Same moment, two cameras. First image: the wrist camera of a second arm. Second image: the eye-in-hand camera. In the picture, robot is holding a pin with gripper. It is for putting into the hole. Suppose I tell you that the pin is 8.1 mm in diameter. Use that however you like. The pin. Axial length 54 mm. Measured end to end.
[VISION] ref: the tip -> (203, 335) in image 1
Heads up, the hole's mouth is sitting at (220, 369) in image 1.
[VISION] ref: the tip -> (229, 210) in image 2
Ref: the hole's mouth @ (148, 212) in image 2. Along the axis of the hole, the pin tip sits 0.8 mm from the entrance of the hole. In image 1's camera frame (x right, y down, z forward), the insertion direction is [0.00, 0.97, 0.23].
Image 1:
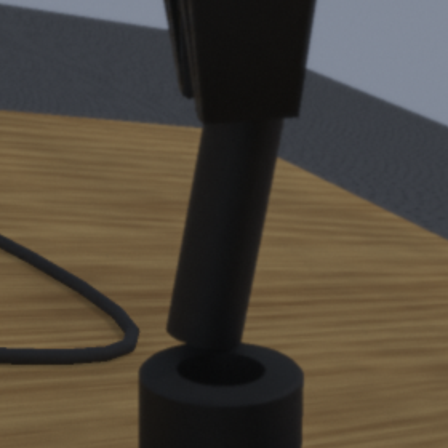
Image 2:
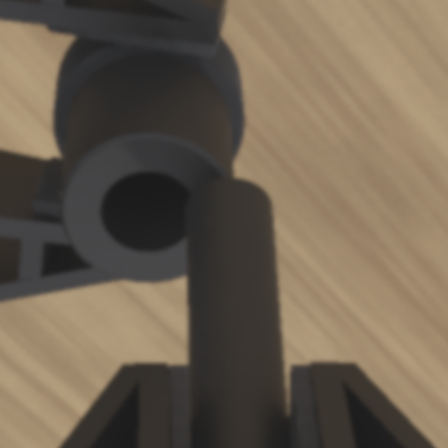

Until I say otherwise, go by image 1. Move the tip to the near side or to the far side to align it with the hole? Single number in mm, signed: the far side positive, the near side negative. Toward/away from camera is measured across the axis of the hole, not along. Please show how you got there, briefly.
Image 1: tip at (203, 335), hole at (220, 369)
Image 2: tip at (229, 210), hole at (148, 212)
Let g be the gap along the axis, d the offset away from image 1's camera, and s the offset to the right in image 1
s ≈ -1.8 mm
In image 1 it looks 3.5 mm out along the axis: 0.93 g + 0.38 d = 3.5
In image 2 it looks 7.5 mm across the axis (right is positive): 0.99 d - 0.13 s = 7.5
Solving: g = 0.8 mm, d = 7.3 mm
So: -7.3
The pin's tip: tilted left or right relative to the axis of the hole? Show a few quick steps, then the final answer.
Tip at (203, 335)
20 mm back along its center line: (238, 151)
If it were straight, that would be at (205, 149)
The difference has a component of 32.8 px right
At about 9.82 px/mm, that's 32.8 / 9.82 = 3.3 mm
Its rear end leans asin(3.3 / 20) = 9° that way, so its tip points left
So: left
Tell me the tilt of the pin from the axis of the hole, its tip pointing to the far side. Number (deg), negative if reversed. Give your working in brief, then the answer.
If it were straight, the pin would be seen about 69° from end-on
It's seen about 71° from end-on
Its rear end leans 71 - 69 = 2° to the far side, so its tip points to the near side
So: -2
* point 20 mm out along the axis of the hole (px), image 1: (223, 174)
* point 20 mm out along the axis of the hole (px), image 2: (147, 344)
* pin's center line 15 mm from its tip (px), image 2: (234, 330)
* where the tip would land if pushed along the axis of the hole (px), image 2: (229, 205)
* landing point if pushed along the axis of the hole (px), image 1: (203, 342)
